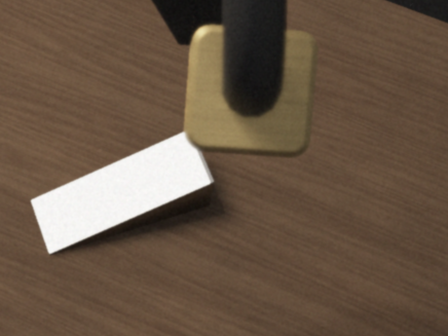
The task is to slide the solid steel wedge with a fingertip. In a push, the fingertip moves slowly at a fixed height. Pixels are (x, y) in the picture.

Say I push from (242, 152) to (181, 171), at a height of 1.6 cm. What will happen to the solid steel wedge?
It slides along with almost no turn.
